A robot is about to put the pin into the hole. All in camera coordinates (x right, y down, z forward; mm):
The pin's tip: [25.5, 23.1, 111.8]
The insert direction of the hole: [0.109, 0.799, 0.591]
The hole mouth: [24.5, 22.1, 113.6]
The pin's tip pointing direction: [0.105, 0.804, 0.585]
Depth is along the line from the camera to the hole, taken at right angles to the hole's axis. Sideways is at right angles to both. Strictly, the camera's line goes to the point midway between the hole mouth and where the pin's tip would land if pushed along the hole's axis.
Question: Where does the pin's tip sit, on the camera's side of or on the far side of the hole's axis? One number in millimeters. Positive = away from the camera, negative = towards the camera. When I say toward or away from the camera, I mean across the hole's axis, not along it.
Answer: -1.8

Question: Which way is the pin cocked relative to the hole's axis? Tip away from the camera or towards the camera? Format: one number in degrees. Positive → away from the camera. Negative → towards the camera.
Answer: 0

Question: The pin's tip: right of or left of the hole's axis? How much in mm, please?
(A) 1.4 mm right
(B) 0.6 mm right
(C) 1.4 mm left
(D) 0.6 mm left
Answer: A
